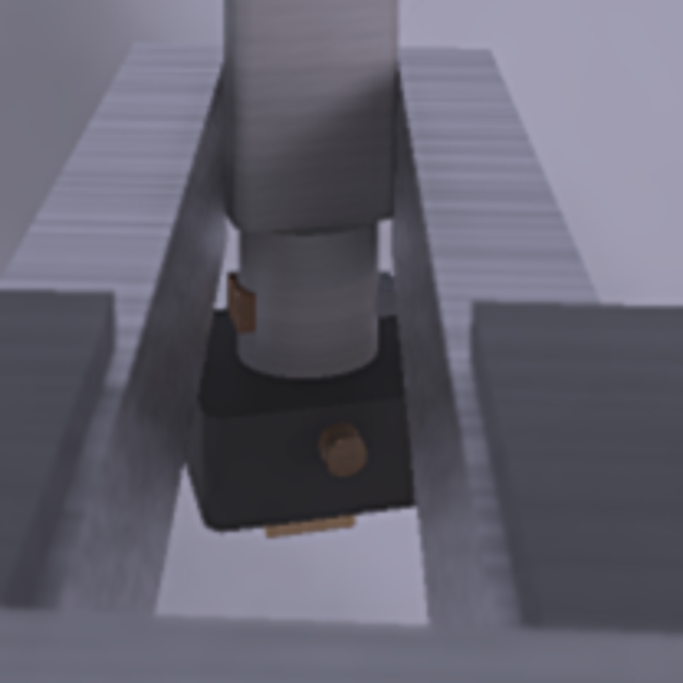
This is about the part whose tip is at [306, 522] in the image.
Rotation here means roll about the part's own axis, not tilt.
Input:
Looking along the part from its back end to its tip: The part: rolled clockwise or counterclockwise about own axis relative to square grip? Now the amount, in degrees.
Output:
Counterclockwise, 16 degrees
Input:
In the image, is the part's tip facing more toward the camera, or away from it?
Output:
Away
